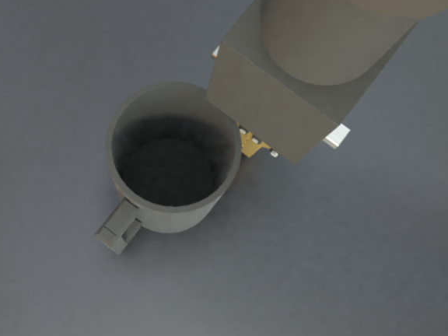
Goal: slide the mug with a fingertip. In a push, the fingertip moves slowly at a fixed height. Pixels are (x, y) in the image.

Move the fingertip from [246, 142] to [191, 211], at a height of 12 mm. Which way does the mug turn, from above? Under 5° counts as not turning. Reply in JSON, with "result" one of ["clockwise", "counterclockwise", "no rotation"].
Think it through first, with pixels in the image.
In the image, it goes mostly down.
The center of mass is at [164, 177]. Projected to the push's height, it's at [163, 186].
The push's line passes right of the center of mass.
Pushing down, right of the center of mass, turns it clockwise.
Answer: {"result": "clockwise"}
